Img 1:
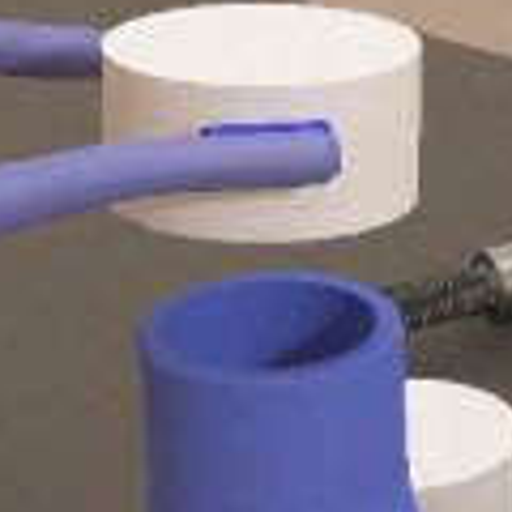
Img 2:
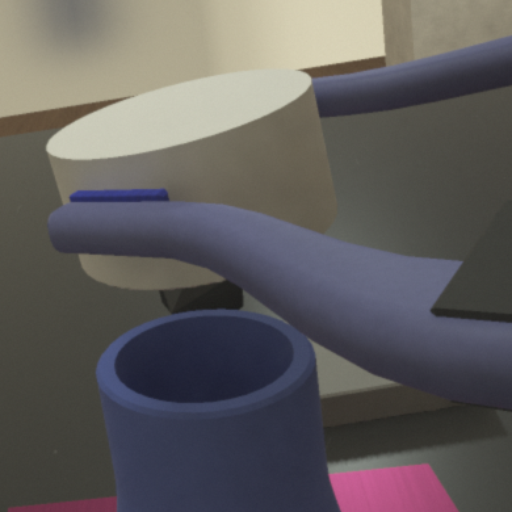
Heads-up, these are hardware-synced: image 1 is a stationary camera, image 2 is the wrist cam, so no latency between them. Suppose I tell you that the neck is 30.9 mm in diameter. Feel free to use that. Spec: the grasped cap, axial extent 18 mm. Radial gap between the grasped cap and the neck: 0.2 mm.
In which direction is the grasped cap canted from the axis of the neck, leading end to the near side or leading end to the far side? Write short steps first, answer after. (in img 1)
If it were straight, the grasped cap would be seen about 68° from end-on
It's seen about 73° from end-on
Its back end leans 73 - 68 = 5° to the far side, so its leading end points to the near side
=> near side

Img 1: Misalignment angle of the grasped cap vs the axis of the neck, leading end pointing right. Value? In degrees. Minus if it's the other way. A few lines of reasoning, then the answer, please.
Leading end at (259, 195)
10 mm back along its center line: (260, 110)
If it were straight, that would be at (255, 113)
The difference has a component of 5.4 px right
At about 8.9 px/mm, that's 5.4 / 8.9 = 0.6 mm
Its back end leans asin(0.6 / 10) = 3° that way, so its leading end points left
=> -3

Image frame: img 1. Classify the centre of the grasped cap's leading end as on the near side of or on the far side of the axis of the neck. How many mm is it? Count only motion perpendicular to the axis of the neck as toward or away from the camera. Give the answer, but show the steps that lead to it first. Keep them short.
Img 1: leading end at (259, 195), neck at (268, 323)
Img 2: leading end at (204, 231), neck at (201, 355)
Let g be the gap along the axis, d the offset away from img 1's camera, and s the offset to the right in img 1
s ≈ -0.2 mm
In img 1 it looks 14.6 mm out along the axis: 0.91 g + 0.41 d = 14.6
In img 2 it looks 16.9 mm out along the axis: 0.88 g - 0.34 d + 0.33 s = 16.9
Solving: g = 17.8 mm, d = -3.9 mm
=> near side, 3.9 mm
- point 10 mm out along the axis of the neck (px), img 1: (264, 244)
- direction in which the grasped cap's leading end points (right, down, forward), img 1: [0.01, 0.95, 0.31]
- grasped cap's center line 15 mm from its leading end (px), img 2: (178, 130)
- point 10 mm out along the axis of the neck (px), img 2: (192, 291)
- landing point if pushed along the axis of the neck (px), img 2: (219, 344)
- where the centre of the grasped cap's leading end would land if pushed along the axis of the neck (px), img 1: (268, 337)

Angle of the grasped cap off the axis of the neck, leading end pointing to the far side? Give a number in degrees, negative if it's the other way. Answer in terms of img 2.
+1

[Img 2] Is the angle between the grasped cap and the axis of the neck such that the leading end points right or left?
right
